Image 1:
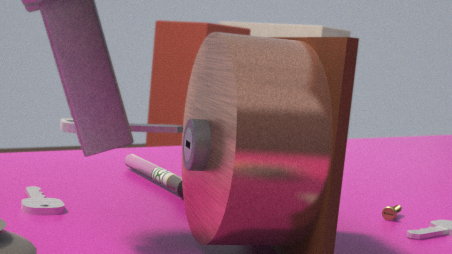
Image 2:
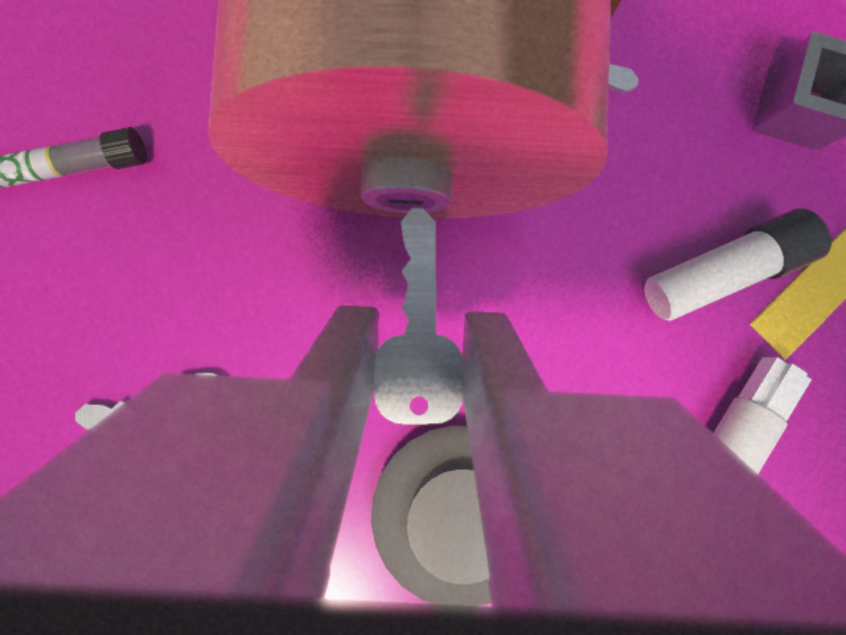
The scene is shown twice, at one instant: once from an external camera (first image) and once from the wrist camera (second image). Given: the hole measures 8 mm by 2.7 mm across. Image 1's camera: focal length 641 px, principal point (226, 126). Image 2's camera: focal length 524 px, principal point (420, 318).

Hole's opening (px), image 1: (188, 144)
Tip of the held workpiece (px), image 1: (182, 128)
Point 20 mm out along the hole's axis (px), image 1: (138, 141)
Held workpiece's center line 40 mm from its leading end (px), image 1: (78, 125)
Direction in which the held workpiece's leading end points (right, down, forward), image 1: [0.94, 0.03, 0.33]
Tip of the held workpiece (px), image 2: (417, 209)
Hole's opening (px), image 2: (405, 201)
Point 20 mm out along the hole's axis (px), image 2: (401, 287)
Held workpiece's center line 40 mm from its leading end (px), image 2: (418, 394)
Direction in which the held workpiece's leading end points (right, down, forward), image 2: [-0.01, -1.00, 0.05]
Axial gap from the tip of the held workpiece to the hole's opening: 3.5 mm
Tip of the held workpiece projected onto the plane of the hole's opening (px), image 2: (418, 193)
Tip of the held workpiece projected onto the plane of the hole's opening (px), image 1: (191, 129)
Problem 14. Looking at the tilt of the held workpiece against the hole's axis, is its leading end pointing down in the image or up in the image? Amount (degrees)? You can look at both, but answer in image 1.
Up, 2 deg
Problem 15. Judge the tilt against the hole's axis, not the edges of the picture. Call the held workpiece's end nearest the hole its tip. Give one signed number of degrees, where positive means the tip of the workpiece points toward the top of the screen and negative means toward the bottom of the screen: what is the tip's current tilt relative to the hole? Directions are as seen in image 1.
2
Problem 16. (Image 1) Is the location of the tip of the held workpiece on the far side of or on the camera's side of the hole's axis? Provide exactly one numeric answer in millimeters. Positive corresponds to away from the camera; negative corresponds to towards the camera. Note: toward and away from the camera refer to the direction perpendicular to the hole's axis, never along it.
-3.6
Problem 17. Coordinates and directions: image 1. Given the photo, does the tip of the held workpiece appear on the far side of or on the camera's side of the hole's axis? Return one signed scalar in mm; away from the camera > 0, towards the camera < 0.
-3.6
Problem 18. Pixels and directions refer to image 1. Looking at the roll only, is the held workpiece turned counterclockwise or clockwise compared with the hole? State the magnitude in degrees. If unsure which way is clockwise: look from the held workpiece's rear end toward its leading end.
0 deg
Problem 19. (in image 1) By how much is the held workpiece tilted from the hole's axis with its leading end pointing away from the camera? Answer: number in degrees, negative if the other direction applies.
3
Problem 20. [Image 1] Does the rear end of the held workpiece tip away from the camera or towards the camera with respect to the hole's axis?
Towards
